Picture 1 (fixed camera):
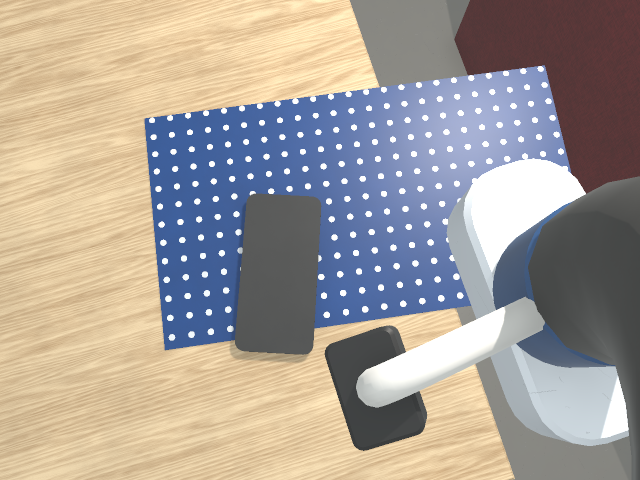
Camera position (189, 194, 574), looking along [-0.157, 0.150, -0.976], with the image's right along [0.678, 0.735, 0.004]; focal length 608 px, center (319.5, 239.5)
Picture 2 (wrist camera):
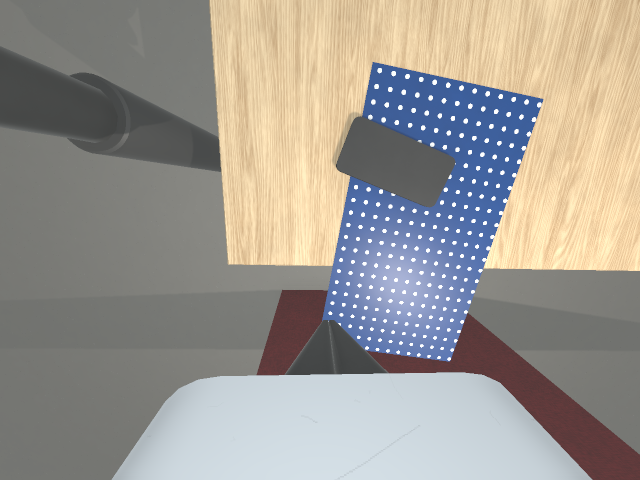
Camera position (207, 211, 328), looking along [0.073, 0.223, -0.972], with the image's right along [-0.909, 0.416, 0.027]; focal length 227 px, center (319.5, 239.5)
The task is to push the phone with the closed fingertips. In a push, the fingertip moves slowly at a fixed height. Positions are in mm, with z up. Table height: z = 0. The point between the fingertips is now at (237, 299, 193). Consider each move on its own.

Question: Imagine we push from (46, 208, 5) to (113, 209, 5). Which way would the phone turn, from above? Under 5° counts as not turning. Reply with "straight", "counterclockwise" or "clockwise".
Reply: counterclockwise

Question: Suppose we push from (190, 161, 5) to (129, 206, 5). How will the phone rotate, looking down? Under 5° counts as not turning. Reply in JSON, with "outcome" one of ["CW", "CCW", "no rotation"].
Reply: {"outcome": "no rotation"}

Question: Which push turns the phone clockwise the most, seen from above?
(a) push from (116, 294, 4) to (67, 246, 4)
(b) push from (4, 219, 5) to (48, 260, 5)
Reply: (b)
